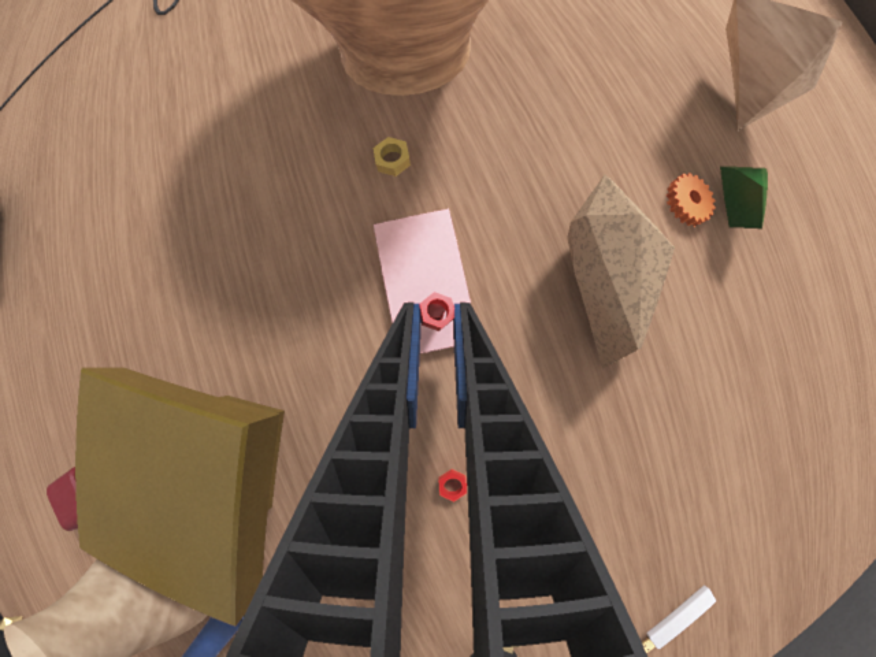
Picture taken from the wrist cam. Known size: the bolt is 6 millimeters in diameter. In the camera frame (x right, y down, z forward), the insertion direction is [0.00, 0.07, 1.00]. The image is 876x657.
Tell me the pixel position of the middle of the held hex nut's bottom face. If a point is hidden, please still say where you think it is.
[435, 314]
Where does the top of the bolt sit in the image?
[435, 308]
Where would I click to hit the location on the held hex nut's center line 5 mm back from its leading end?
[438, 309]
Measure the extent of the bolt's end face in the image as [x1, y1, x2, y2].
[426, 299, 444, 317]
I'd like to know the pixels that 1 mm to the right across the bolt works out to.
3.2
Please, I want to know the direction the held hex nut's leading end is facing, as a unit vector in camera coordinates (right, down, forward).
[-0.16, 0.22, 0.96]
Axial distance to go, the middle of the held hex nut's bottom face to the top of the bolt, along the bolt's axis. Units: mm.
Hard to tell when looking along the axis: roughly 0 to 8 mm. A side view would help.
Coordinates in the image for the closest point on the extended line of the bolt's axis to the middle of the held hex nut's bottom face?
[435, 307]
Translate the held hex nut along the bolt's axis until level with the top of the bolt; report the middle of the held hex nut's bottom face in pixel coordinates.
[435, 315]
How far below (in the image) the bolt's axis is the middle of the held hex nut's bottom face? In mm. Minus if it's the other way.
+2.1
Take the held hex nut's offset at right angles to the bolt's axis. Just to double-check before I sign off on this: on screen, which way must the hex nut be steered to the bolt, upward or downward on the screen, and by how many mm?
Upward, 2.1 mm
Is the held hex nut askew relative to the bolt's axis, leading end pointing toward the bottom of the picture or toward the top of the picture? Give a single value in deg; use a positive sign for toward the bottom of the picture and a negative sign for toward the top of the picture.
+9
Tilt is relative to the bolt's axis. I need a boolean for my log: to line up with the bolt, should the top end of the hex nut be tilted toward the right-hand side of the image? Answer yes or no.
no
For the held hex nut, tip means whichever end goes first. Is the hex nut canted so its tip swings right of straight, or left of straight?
Left
